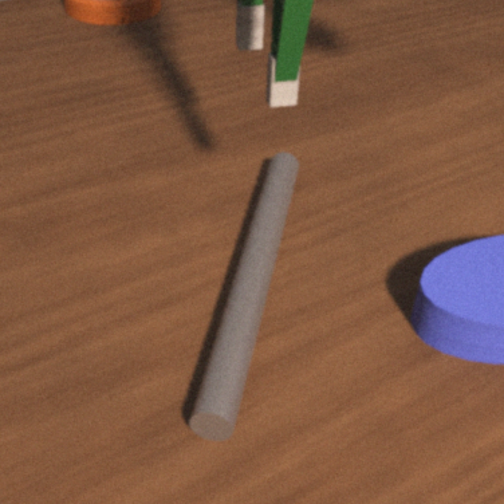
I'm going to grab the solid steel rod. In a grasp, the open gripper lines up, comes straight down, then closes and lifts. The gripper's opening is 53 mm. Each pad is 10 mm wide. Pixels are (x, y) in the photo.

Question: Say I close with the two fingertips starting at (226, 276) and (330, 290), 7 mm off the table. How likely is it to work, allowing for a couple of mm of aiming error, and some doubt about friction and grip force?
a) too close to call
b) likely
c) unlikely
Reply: b
